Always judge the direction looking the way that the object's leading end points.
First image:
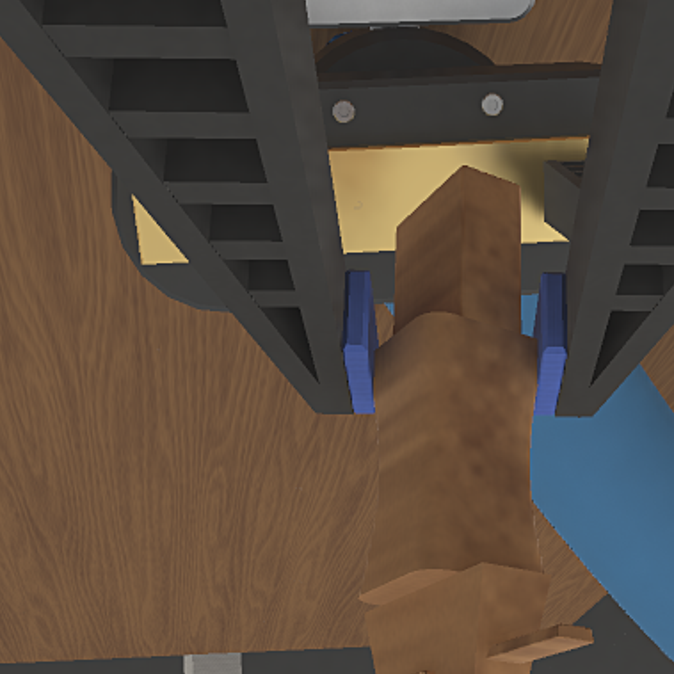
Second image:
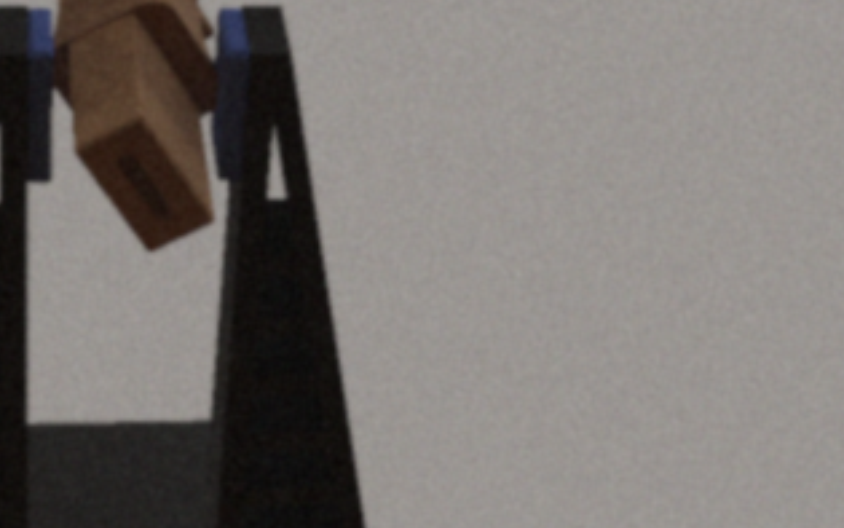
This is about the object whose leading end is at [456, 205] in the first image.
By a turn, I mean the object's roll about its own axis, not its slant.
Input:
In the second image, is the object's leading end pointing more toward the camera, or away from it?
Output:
toward
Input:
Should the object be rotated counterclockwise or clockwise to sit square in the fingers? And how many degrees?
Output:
counterclockwise, 31°
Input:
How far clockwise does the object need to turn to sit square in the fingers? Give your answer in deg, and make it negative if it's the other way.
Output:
-31
